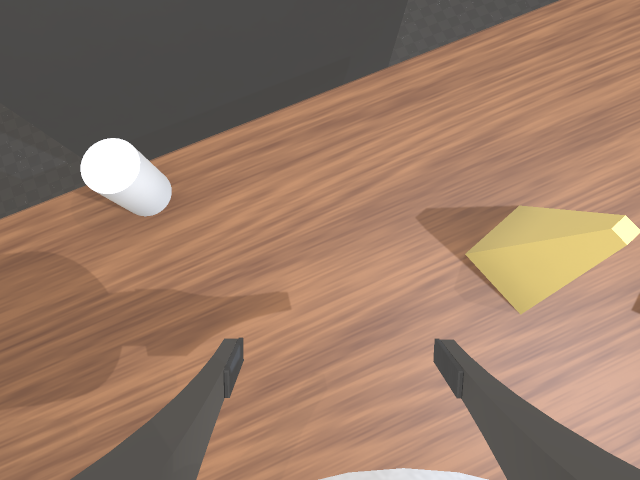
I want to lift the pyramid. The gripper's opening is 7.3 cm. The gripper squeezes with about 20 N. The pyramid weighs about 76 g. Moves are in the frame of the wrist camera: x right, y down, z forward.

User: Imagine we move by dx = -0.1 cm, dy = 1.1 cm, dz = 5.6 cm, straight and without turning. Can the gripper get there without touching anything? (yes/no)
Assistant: yes

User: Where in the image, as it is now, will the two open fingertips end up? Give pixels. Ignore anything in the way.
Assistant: (262, 339) and (401, 340)

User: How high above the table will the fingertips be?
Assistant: 3.1 cm
